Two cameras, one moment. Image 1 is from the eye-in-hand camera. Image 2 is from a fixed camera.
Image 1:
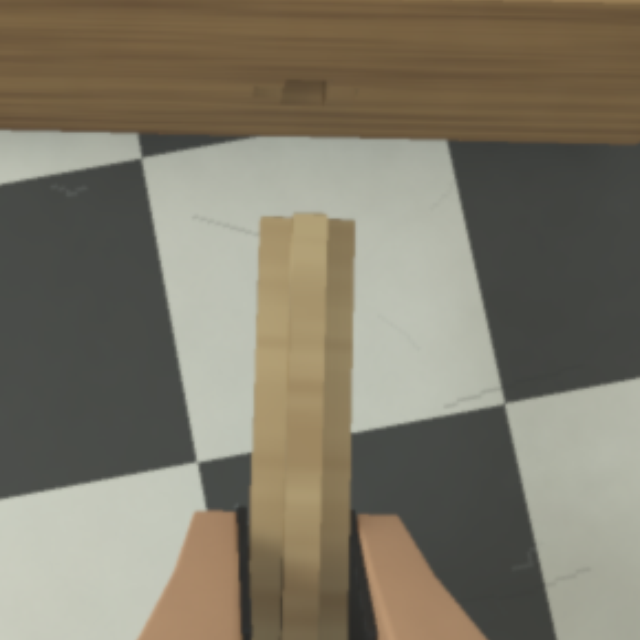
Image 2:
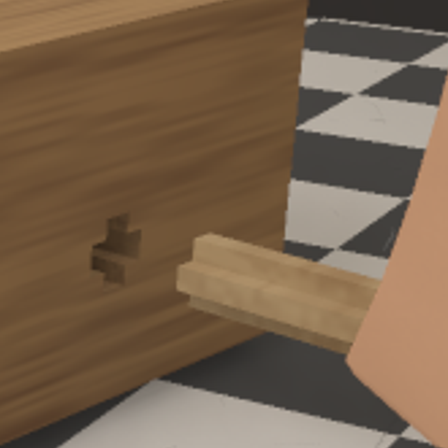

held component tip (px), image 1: x=306, y=219
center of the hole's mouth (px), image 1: x=305, y=93
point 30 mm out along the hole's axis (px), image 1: x=301, y=440
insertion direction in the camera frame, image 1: [0.02, -0.99, 0.16]
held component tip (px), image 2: x=198, y=269
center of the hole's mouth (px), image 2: x=115, y=253
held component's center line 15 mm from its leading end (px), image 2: x=313, y=302
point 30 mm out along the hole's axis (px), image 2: x=342, y=319
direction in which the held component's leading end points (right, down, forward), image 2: [-0.68, -0.28, 0.68]
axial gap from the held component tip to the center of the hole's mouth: 11.4 mm
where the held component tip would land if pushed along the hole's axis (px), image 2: x=117, y=246
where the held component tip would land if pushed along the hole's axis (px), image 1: x=308, y=91
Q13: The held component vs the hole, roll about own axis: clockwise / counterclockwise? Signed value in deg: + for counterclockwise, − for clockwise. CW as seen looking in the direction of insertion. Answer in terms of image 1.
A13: 0
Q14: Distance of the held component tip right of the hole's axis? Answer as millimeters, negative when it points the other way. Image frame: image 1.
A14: 0.3
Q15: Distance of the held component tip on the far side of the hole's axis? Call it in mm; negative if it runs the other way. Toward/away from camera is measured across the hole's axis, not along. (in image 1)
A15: -0.8
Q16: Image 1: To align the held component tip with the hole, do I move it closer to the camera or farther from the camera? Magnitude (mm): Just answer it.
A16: farther, 0.8 mm
